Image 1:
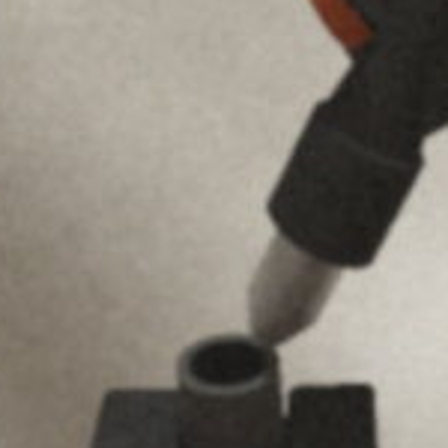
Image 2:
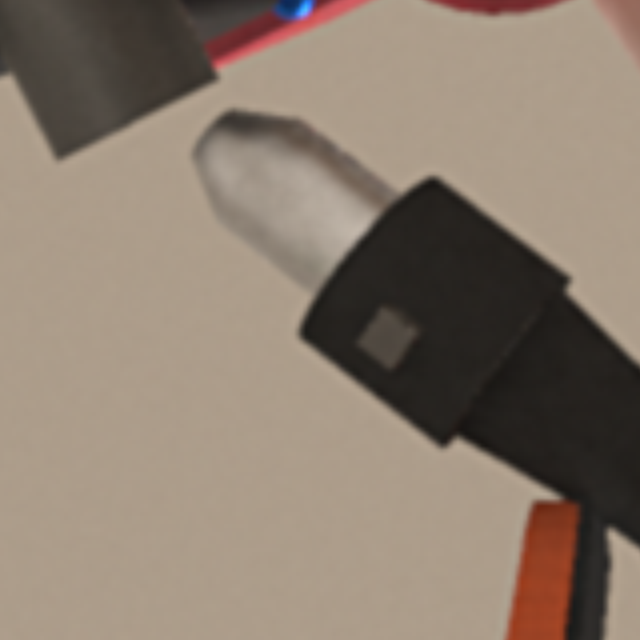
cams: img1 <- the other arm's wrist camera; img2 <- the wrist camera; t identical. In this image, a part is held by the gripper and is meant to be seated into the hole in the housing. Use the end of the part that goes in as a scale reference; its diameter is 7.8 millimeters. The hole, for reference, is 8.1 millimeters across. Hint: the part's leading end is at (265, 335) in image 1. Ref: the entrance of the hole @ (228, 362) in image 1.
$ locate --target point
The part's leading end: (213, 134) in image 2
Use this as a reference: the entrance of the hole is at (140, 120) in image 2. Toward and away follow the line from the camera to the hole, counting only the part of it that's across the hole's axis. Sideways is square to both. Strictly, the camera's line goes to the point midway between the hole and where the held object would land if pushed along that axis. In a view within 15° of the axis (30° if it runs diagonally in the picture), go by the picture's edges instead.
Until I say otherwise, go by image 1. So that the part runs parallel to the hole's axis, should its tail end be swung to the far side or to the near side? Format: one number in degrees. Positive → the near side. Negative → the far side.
5

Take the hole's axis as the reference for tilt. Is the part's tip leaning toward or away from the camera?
It's leaning toward the camera.
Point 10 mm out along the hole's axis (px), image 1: (220, 279)
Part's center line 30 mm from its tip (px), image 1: (401, 69)
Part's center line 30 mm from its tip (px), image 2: (599, 429)
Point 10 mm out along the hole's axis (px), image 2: (213, 261)
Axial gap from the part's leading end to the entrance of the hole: 3 mm
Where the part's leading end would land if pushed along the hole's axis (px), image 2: (192, 93)
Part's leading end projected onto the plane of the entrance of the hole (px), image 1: (267, 358)
